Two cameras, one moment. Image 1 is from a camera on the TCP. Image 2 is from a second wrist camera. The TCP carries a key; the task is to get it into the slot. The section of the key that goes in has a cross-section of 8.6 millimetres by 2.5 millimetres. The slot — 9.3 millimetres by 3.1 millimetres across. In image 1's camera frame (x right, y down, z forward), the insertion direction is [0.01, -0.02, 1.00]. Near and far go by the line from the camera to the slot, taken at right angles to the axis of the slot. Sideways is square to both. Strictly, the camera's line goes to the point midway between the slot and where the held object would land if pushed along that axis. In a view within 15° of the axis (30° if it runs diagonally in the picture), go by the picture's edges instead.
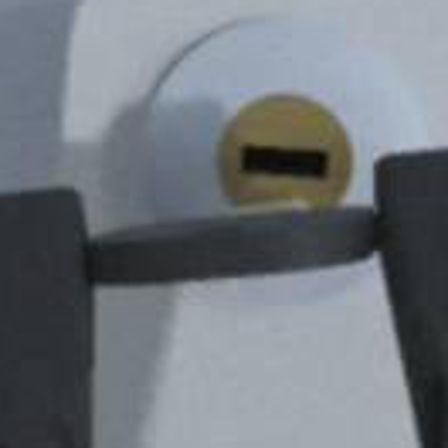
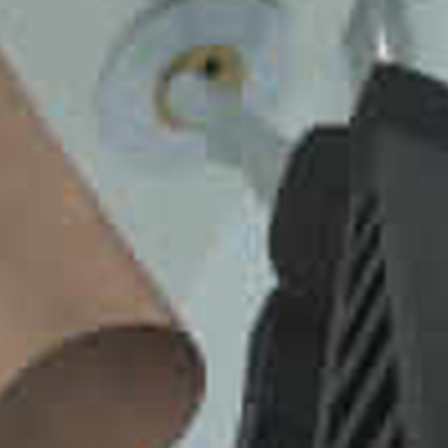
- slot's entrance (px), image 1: [284, 162]
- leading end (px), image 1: [287, 211]
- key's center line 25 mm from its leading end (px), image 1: [256, 230]
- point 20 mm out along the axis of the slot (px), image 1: [288, 169]
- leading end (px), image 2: [174, 89]
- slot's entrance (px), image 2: [200, 87]
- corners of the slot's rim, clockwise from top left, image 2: [207, 57], [224, 61], [192, 116], [176, 112]
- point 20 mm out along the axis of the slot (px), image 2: [272, 168]
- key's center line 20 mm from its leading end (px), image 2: [254, 155]
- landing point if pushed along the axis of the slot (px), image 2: [169, 83]
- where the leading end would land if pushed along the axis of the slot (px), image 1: [287, 210]
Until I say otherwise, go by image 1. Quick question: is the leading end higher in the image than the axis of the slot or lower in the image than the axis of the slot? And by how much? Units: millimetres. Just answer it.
5.2 mm lower
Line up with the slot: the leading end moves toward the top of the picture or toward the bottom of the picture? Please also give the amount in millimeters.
5.2 mm up
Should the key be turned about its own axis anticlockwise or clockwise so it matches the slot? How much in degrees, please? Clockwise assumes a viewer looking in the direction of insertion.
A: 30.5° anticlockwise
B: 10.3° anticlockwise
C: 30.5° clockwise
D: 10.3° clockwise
D
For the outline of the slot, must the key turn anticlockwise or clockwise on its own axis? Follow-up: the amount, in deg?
10.3° clockwise
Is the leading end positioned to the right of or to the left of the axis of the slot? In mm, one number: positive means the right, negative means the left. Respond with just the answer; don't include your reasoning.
+0.3
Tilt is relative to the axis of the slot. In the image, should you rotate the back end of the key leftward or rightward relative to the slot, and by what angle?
Rightward, 7.4°
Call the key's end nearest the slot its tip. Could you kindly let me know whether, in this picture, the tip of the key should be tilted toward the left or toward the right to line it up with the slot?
The tip should be tilted toward the left.
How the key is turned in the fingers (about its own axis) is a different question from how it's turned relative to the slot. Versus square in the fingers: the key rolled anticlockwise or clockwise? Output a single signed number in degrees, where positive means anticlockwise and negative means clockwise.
0.0
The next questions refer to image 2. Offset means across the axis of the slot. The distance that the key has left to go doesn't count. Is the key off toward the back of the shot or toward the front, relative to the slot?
Toward the front
